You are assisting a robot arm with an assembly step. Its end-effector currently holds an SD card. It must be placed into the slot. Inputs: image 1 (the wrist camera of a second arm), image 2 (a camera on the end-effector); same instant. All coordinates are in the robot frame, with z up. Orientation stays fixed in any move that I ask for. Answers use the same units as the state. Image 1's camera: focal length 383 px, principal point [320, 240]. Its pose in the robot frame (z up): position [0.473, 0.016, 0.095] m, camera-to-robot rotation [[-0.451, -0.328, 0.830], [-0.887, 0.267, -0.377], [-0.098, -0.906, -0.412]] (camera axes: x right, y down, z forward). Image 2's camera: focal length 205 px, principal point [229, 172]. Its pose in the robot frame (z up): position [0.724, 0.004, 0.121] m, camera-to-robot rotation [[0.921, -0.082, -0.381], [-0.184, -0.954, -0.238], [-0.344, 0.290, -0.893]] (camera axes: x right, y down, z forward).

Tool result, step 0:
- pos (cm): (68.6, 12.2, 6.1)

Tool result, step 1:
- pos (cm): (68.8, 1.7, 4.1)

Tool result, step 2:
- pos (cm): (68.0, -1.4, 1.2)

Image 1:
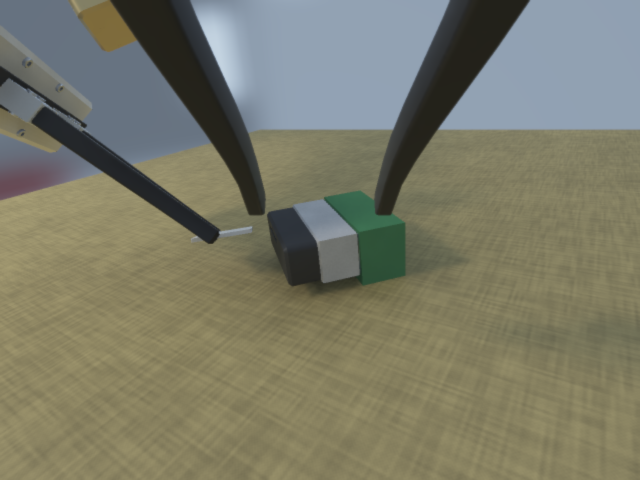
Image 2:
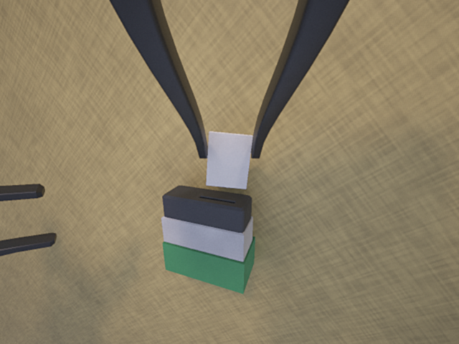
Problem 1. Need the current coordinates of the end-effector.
(68.0, -1.4, 1.2)

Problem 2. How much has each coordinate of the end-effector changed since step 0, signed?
(-0.6, -13.6, -4.9)
